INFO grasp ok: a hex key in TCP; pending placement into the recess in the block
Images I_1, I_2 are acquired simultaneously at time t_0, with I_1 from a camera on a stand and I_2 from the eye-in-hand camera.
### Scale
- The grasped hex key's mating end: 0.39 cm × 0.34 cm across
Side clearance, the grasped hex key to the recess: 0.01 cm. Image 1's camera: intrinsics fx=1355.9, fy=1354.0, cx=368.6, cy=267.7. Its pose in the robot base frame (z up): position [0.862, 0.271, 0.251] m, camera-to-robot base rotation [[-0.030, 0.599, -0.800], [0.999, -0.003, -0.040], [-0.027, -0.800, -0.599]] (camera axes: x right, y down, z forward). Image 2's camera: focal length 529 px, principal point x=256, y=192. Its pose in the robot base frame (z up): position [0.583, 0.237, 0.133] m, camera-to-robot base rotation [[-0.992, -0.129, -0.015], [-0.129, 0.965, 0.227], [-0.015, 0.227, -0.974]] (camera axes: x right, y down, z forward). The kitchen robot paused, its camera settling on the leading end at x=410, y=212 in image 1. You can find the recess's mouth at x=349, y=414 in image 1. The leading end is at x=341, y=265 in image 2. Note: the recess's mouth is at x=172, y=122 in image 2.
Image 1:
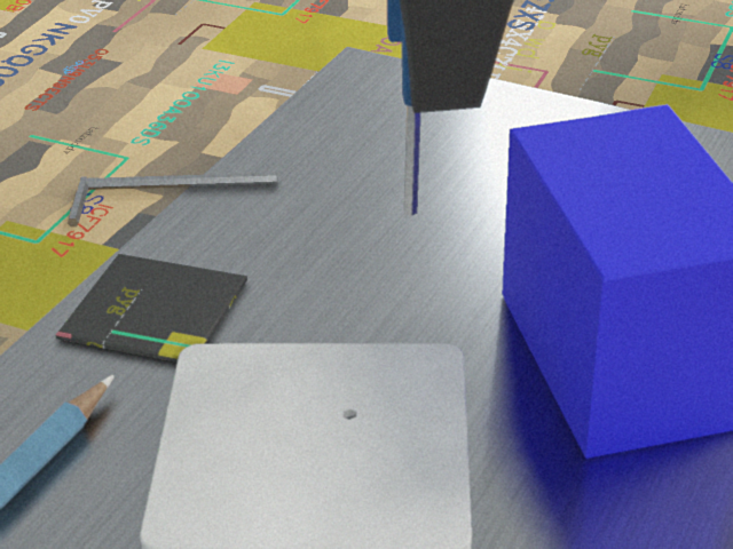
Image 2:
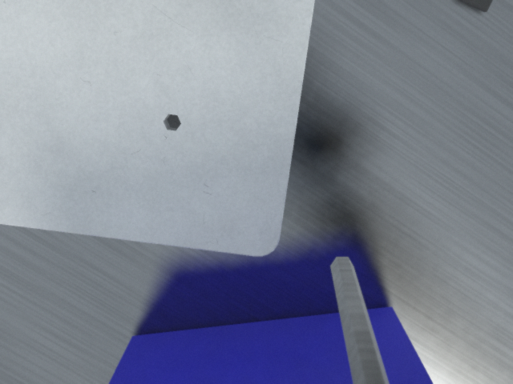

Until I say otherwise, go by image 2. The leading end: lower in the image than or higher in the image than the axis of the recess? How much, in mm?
20.6 mm lower
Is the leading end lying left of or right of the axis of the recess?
Right
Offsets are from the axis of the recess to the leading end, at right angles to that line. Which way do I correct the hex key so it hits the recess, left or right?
left
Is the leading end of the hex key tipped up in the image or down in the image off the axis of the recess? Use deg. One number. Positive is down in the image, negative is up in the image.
-1.6
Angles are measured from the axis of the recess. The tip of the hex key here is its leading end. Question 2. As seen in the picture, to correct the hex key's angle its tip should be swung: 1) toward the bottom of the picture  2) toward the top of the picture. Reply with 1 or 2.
1
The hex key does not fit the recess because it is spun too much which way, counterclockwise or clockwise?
counterclockwise
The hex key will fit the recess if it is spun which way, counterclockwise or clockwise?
clockwise
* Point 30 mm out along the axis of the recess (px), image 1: x=345, y=324
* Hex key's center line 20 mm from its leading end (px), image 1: x=412, y=149
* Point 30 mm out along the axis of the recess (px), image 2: x=143, y=139
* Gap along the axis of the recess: 38.1 mm
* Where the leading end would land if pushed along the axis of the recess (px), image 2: x=319, y=208
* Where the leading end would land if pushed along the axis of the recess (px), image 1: x=411, y=323
